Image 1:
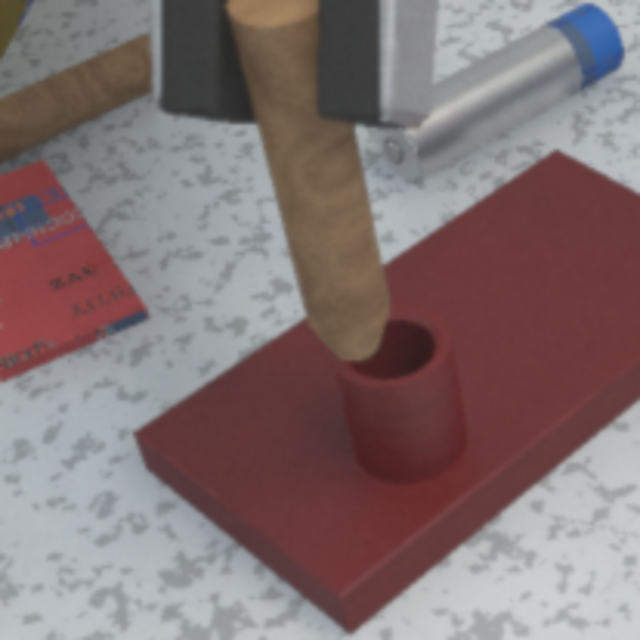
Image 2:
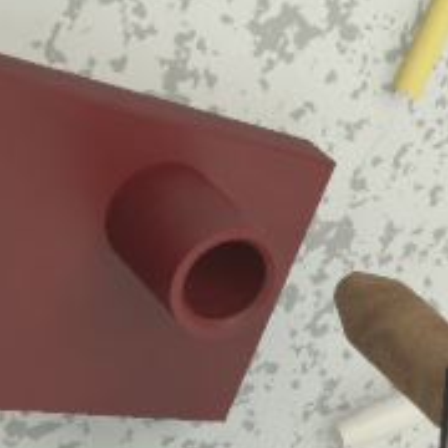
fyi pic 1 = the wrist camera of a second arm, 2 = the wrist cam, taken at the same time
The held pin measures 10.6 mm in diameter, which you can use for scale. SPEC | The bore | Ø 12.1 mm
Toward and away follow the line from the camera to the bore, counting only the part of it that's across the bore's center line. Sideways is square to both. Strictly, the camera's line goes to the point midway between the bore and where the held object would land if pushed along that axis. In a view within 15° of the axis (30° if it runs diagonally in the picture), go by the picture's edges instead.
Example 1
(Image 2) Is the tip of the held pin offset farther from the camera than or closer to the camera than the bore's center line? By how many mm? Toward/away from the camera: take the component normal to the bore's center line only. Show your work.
Image 2: tip at (352, 290), bore at (229, 284)
Image 1: tip at (356, 345), bore at (391, 344)
Let g be the gap along the axis, d the offset away from image 2's camera, and s the offset downward in image 2
s ≈ -10.8 mm
In image 2 it looks 11.2 mm out along the axis: 0.67 g + 0.74 d + 0.03 s = 11.2
In image 1 it looks -4.3 mm across the axis (right is positive): -1.0 d - 0.1 s = -4.3
Solving: g = 11.3 mm, d = 5.4 mm
Answer: 5.4 mm farther
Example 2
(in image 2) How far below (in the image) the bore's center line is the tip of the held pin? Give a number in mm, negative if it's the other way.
-10.8
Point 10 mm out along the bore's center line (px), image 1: (379, 290)
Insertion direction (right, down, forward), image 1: [0.03, 0.72, 0.70]
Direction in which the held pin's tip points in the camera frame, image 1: [0.03, 0.72, 0.70]
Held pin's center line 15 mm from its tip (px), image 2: (416, 348)
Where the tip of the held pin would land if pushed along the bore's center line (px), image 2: (307, 249)
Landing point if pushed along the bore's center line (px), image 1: (370, 407)
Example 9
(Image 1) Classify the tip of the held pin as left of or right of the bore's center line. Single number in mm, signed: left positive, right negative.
4.5
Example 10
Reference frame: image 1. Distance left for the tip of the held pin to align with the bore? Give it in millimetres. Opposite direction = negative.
-4.5
